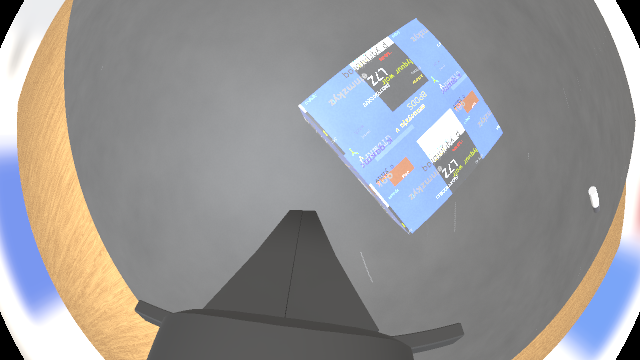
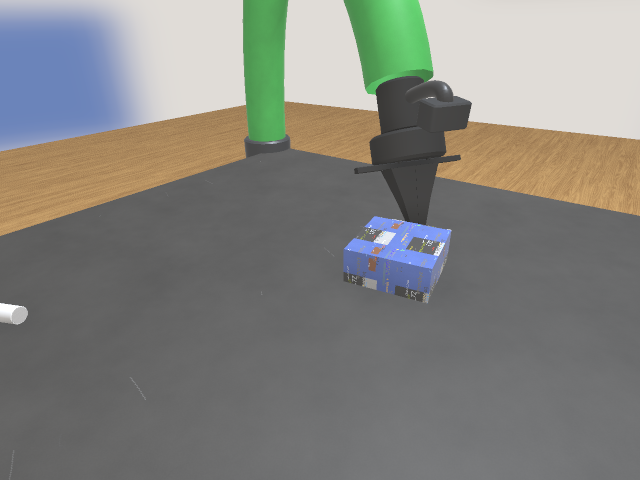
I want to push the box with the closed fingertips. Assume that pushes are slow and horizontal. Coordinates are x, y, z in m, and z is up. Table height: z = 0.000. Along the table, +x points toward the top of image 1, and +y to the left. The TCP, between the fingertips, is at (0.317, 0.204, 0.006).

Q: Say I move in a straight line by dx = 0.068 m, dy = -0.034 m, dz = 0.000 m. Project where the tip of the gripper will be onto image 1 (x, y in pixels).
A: (363, 93)

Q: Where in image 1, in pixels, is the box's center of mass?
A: (407, 121)

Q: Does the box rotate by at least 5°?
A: Yes

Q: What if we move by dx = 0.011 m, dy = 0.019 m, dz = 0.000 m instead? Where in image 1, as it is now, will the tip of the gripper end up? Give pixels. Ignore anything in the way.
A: (269, 194)

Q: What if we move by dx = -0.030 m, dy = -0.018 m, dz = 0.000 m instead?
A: (334, 261)

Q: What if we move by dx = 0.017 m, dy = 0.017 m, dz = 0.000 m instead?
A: (271, 183)

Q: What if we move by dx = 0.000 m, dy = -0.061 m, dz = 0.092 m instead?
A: (531, 301)

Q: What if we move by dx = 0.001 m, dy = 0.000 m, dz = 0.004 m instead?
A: (302, 213)
